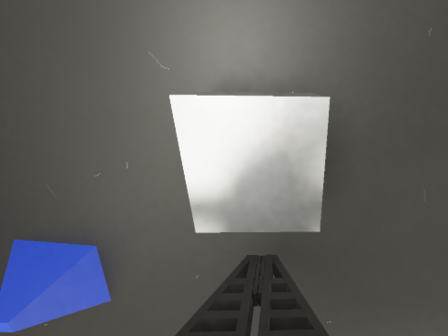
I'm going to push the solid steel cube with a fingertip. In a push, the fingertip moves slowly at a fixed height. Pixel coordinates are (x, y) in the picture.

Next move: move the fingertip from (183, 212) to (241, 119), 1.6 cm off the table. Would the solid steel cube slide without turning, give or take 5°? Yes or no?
No
